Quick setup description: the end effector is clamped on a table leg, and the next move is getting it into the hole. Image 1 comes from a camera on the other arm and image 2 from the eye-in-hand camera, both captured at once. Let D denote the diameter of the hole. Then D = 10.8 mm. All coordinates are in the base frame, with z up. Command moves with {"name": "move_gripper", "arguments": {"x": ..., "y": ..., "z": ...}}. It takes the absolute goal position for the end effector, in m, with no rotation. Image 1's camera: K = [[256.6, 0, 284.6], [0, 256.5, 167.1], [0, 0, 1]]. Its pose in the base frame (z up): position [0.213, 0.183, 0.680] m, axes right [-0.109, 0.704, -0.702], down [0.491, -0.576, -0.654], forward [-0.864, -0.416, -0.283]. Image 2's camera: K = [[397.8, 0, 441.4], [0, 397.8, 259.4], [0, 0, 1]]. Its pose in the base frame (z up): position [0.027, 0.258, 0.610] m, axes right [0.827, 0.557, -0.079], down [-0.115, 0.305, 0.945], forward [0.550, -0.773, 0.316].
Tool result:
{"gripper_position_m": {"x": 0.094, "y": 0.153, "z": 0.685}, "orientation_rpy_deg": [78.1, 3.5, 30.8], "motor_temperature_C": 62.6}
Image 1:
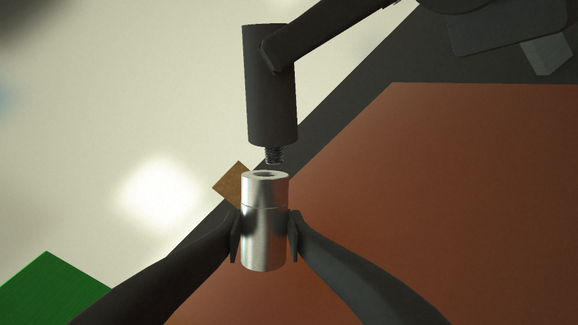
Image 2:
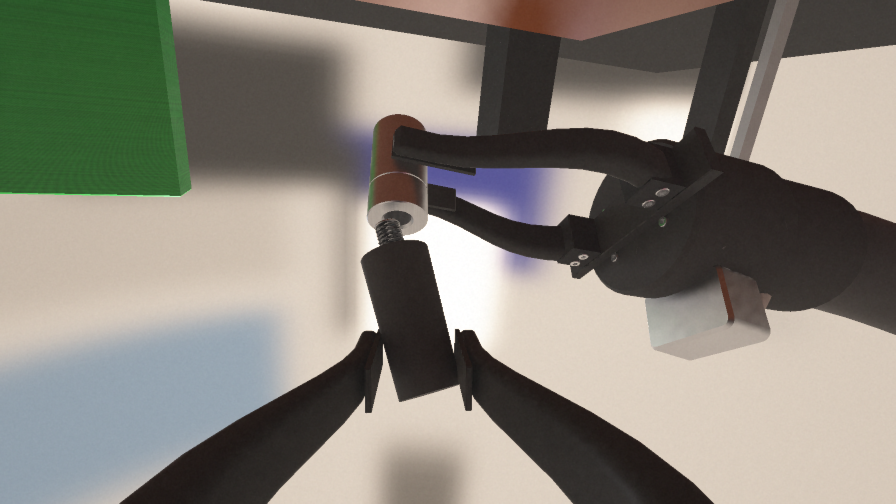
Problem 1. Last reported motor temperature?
62.6 C
